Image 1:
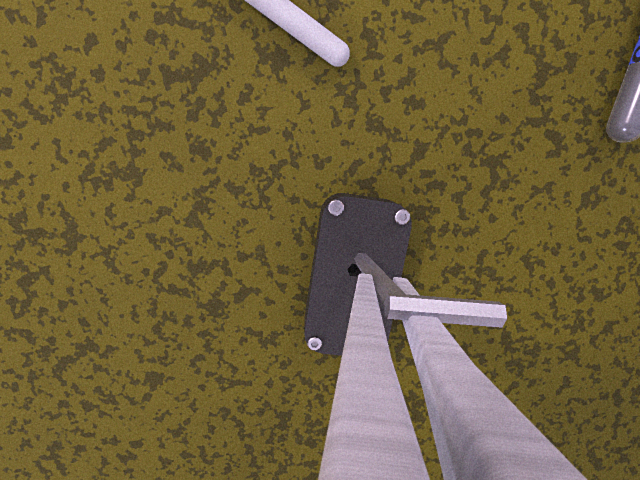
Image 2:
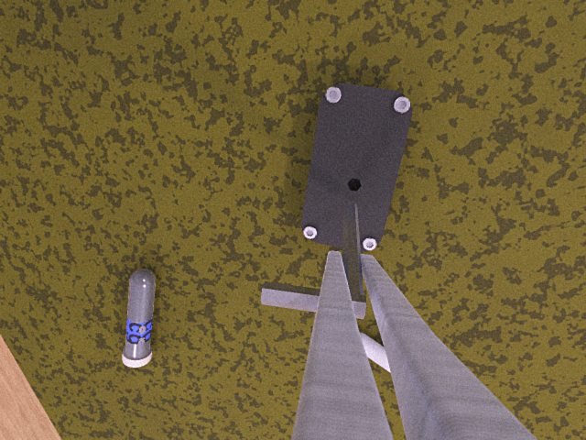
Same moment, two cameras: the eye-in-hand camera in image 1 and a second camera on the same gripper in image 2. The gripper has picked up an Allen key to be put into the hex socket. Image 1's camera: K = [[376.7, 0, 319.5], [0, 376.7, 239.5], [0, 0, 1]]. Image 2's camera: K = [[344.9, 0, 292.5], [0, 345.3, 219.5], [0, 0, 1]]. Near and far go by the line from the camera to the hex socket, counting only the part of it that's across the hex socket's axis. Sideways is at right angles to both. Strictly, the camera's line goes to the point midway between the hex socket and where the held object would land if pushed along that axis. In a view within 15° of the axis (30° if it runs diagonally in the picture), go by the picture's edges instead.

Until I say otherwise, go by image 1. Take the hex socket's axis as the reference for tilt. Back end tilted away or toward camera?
toward

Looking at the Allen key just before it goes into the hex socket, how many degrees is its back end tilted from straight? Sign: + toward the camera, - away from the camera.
+7°

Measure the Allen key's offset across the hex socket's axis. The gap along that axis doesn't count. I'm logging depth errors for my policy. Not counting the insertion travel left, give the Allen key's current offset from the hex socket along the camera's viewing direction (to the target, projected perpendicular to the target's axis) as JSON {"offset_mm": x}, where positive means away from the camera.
{"offset_mm": -6.5}

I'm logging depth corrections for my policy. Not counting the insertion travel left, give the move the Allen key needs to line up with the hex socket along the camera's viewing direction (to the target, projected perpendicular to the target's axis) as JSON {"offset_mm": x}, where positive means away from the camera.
{"offset_mm": 6.5}

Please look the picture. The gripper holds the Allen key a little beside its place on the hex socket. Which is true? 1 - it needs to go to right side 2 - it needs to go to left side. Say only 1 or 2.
2

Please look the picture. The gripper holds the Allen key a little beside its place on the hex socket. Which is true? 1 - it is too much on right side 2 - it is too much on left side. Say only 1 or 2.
1
